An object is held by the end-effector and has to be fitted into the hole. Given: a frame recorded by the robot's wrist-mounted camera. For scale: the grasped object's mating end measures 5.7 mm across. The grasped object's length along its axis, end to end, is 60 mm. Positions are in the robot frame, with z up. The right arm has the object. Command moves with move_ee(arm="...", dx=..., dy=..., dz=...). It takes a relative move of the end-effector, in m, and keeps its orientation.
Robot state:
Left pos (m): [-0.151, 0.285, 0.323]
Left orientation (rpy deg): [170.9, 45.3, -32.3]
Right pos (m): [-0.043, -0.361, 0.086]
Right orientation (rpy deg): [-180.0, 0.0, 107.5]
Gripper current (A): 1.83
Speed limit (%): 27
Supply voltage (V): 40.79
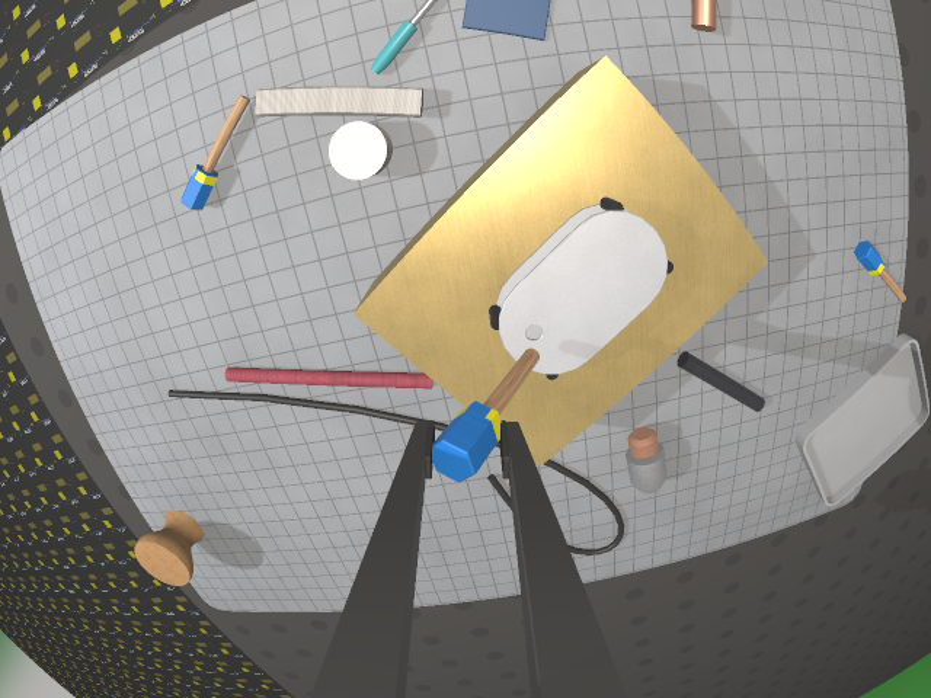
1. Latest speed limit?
27%

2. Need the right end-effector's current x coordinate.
-0.043 m

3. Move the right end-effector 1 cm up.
move_ee(arm="right", dx=0.000, dy=0.000, dz=0.010)
